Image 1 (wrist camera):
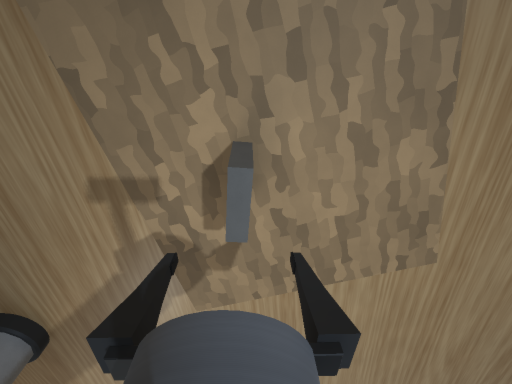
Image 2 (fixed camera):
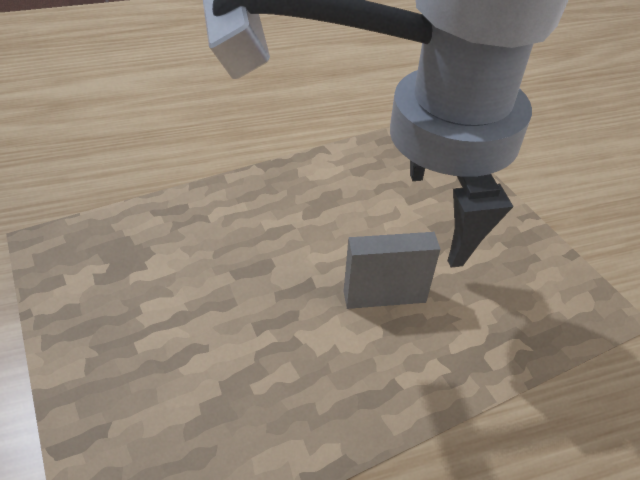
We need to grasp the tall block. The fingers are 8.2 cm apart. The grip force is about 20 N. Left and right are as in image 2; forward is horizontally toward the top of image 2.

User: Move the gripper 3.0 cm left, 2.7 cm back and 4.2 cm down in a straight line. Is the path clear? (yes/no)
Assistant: yes
